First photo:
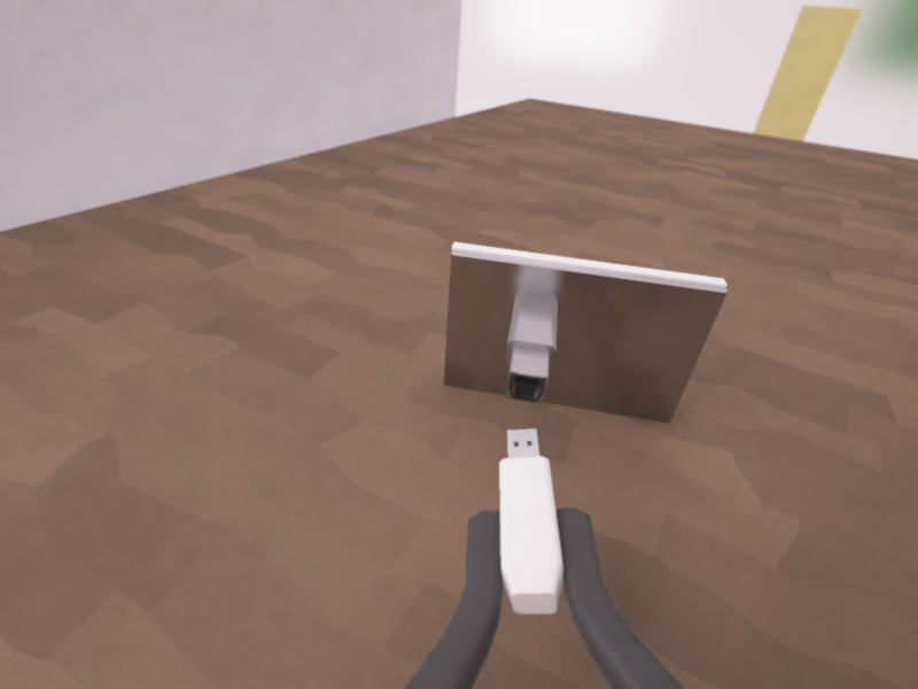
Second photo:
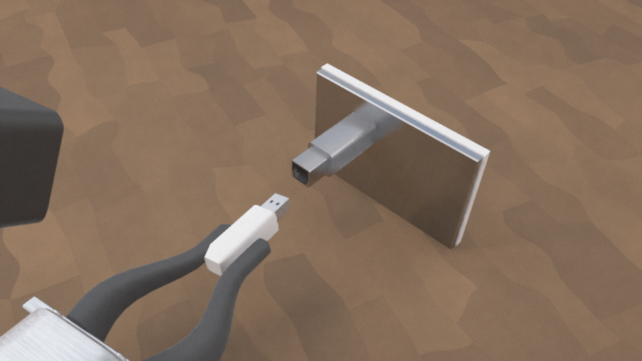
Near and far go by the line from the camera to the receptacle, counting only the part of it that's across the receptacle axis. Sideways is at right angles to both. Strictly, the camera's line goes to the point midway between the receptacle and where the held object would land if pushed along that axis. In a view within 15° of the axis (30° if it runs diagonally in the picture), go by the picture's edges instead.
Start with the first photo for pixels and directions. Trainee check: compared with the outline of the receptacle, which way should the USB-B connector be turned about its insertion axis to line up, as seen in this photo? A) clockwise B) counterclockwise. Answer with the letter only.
A

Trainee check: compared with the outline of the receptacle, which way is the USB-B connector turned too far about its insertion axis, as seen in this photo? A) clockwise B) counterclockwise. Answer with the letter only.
B

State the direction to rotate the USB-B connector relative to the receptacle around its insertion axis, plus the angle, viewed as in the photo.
clockwise, 11.5°

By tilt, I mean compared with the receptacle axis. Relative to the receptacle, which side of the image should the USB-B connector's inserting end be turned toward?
Right

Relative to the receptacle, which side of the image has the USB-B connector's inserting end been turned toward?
Left

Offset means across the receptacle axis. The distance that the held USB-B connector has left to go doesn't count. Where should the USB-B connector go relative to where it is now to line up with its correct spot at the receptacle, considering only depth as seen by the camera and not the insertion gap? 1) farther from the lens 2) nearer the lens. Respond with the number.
2

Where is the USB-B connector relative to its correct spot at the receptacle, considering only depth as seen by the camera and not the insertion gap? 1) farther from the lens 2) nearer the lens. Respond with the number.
1

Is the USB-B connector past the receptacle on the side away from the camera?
Yes
